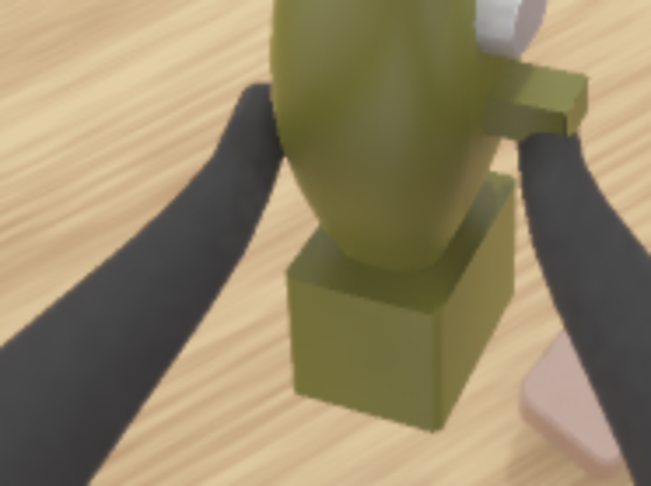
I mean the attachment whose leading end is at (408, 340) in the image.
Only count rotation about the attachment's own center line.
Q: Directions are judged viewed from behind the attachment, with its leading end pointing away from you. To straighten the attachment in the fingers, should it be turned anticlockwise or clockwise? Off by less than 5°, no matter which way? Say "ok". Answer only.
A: Anticlockwise
